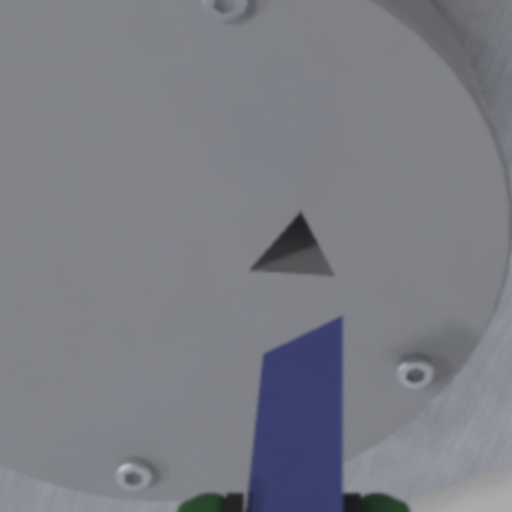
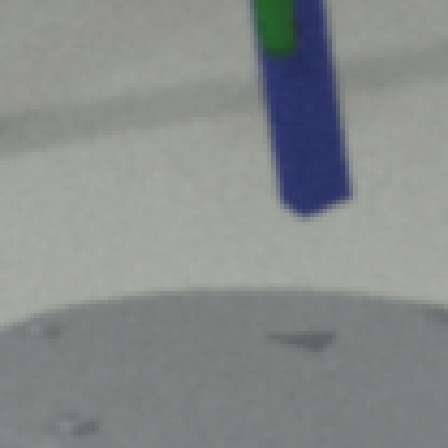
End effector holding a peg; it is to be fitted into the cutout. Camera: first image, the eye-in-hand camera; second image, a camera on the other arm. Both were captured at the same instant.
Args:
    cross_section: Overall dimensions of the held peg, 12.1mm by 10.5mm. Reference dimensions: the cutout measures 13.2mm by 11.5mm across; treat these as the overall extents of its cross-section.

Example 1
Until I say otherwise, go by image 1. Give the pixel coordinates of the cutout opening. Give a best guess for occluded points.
(294, 252)
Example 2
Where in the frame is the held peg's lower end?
(315, 355)
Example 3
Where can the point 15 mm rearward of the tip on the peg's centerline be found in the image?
(313, 429)
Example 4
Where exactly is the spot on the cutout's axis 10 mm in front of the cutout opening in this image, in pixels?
(298, 297)
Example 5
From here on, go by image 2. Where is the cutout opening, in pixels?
(307, 340)
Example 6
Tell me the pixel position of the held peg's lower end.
(312, 207)
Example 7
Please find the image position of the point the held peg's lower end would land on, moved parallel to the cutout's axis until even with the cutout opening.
(309, 337)
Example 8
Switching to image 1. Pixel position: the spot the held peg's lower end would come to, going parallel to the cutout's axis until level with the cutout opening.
(306, 253)
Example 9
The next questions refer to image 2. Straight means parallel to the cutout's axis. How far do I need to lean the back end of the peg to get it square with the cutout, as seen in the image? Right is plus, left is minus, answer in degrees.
9.5°
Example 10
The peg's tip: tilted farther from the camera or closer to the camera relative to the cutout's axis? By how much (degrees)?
3.5° farther
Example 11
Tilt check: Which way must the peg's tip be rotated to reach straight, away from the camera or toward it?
The tip must be rotated 3.5° toward the camera.
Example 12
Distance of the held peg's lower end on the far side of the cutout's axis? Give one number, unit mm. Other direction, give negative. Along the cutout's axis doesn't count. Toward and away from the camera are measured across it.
1.6
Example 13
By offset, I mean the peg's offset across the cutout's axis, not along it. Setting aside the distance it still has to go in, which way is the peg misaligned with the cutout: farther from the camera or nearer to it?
Farther
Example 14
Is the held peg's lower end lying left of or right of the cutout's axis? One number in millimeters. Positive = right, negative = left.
0.4
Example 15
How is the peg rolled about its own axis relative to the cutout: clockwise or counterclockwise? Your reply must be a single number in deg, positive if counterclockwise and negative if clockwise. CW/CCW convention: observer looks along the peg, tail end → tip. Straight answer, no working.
-23.5
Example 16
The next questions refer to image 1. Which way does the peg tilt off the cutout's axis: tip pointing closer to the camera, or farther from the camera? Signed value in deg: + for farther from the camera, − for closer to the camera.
9.1
